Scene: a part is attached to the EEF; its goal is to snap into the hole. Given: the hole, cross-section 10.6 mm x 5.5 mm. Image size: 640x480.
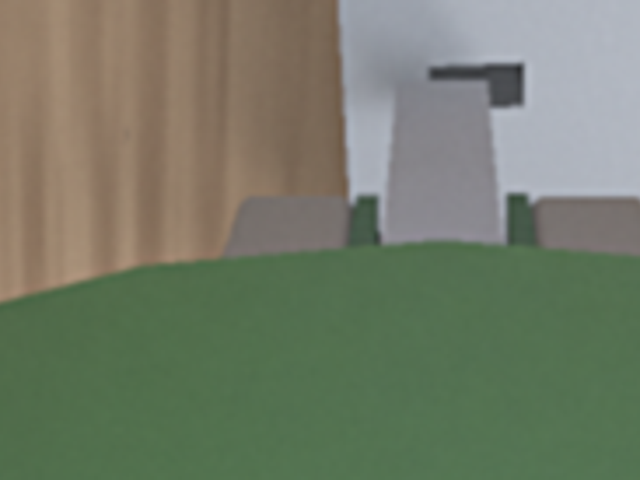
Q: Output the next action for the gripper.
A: Swing the part's rear end 10 degrees to the far side, pivoting on its tip. Shift the part 4.0 mm right. Then push it straight in.
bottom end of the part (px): (442, 102)
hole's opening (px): (476, 86)
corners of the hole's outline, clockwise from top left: (427, 66), (524, 62), (525, 107), (429, 111)
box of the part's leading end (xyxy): [396, 81, 487, 122]
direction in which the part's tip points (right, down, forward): [0.01, -0.19, 0.98]
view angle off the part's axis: 15 degrees
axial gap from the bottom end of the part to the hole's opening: 2.9 mm
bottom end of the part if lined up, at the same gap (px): (478, 98)
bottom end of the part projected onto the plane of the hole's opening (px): (441, 90)
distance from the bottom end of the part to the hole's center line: 4.0 mm
